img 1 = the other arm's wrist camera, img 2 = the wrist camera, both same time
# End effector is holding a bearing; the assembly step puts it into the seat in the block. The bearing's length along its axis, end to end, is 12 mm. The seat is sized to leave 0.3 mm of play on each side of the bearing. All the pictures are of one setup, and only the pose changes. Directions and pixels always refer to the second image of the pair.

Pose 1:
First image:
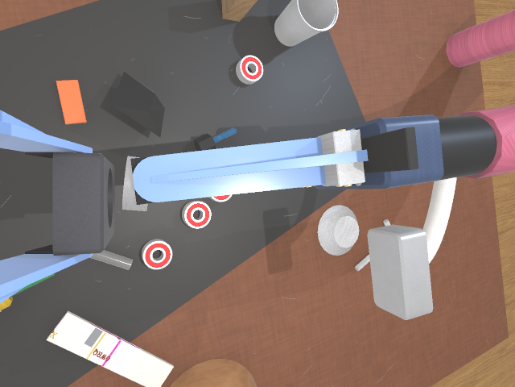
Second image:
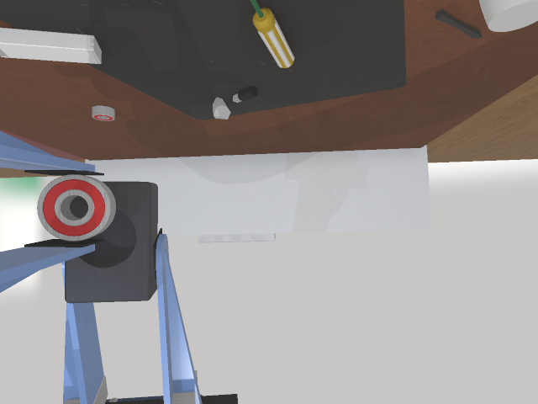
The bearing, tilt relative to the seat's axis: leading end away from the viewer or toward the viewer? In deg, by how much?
6° away
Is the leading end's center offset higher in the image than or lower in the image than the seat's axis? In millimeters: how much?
16 mm higher
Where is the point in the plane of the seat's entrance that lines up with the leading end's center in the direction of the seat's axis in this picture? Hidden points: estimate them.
(87, 206)
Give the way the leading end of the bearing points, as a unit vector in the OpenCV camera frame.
[-0.22, 0.00, 0.97]
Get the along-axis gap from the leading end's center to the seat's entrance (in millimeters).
6

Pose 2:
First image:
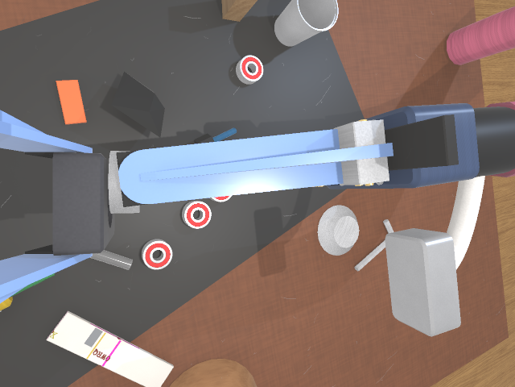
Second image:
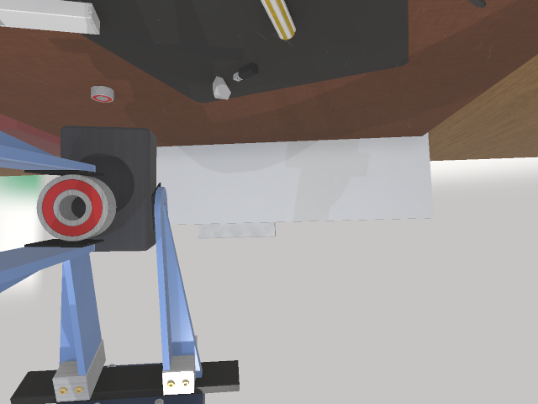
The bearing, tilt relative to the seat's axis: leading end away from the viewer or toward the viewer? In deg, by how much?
0°
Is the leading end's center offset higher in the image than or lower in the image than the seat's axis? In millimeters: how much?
10 mm lower
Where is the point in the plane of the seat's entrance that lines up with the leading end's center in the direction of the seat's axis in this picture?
(84, 206)
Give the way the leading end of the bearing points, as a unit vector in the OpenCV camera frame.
[-0.13, -0.01, 0.99]
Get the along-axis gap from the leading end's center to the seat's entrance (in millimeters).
1

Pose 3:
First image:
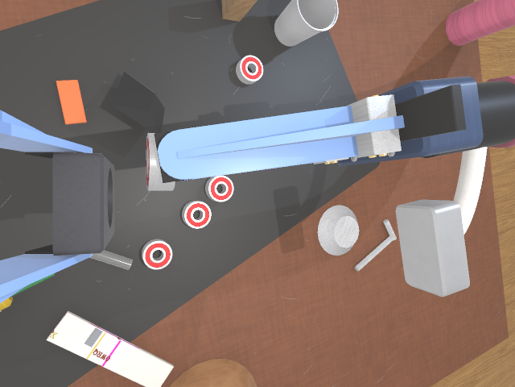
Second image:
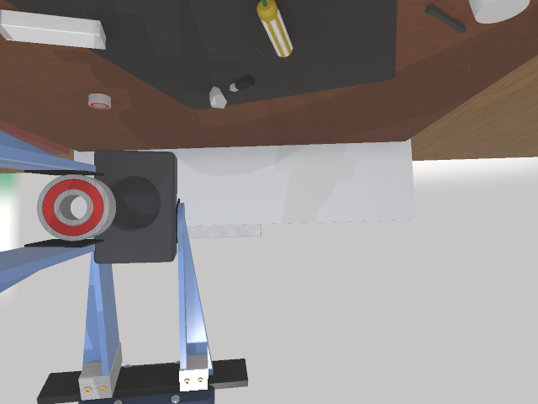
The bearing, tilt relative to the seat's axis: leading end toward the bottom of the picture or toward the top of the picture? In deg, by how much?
2° down
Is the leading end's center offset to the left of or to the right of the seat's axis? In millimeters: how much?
17 mm left
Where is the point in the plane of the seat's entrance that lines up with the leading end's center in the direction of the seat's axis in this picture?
(94, 206)
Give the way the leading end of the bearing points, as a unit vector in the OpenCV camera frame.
[-0.17, 0.03, 0.98]
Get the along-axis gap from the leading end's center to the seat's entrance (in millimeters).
17

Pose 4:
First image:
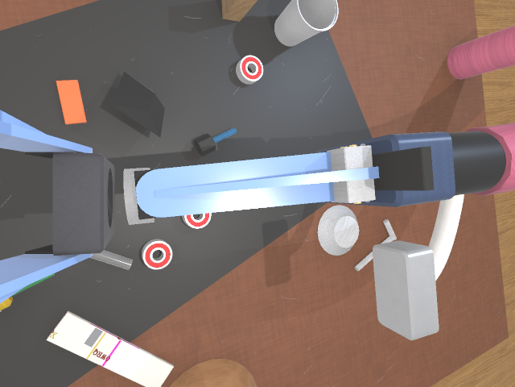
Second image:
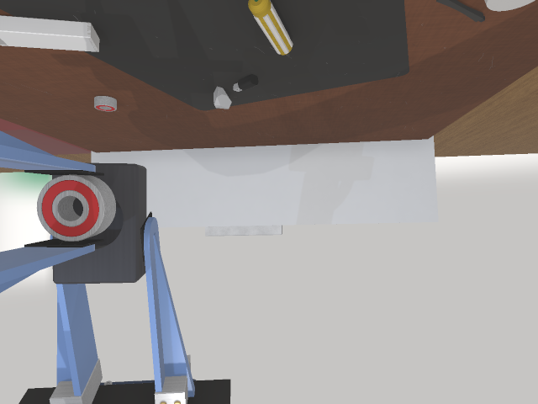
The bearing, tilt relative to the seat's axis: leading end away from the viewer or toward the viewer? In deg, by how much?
5° toward
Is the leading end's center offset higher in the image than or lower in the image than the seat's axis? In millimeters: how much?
6 mm higher
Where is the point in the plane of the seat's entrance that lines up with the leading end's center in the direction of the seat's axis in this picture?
(91, 205)
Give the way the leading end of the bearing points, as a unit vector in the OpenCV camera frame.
[-0.02, -0.07, 1.00]
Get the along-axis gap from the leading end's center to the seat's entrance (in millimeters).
7

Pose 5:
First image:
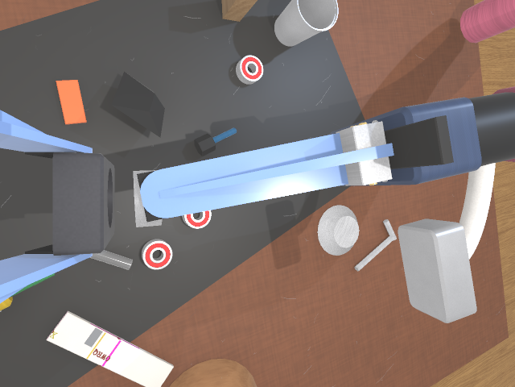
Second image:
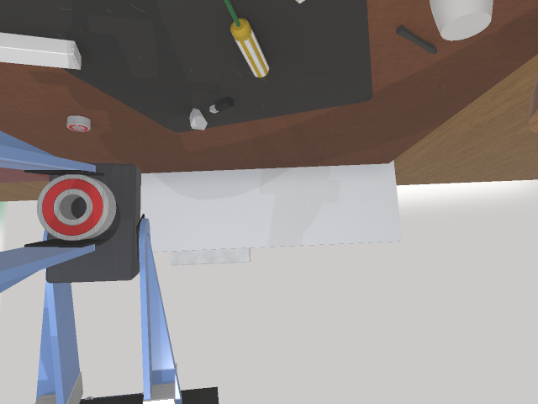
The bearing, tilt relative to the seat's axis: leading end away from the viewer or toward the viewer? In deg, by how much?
3° toward
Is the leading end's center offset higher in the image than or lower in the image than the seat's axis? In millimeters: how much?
4 mm higher
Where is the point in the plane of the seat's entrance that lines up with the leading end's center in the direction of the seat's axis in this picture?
(90, 209)
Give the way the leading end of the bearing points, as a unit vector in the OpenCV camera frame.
[-0.15, 0.07, 0.99]
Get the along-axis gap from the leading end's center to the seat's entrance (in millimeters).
11
